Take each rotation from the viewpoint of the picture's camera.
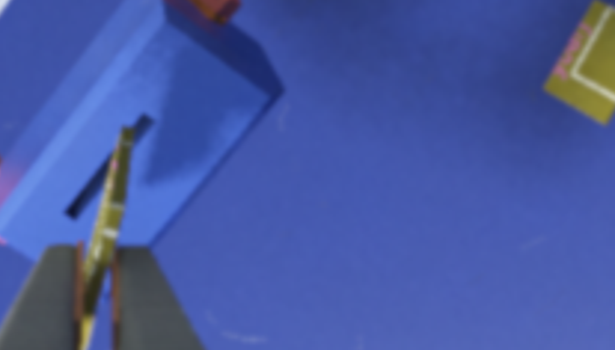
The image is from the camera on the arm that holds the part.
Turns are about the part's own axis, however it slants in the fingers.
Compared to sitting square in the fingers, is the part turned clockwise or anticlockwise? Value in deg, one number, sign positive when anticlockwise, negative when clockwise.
-13.5
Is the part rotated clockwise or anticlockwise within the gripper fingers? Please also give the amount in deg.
13.5 deg clockwise
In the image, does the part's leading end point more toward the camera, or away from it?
away
